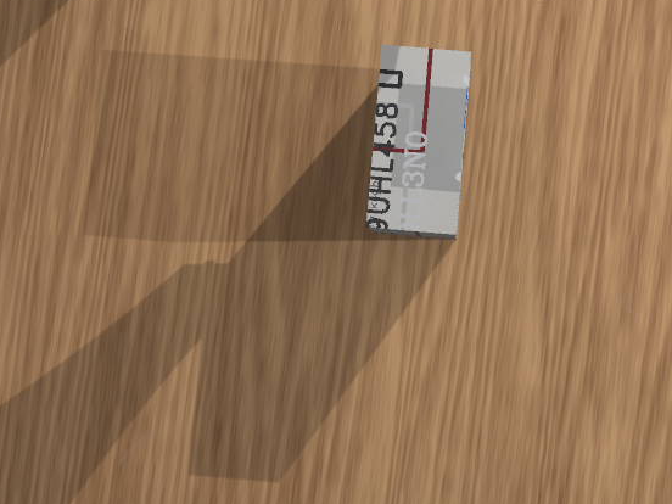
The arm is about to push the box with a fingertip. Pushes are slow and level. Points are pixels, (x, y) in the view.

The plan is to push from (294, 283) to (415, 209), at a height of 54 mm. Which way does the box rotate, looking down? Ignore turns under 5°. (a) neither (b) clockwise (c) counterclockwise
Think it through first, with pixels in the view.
In the view, it goes mostly right.
The center of mass is at (421, 147). Projected to the push's height, it's at (419, 142).
The push's line passes below the center of mass.
Pushing right, below the center of mass, turns it counterclockwise.
Answer: c
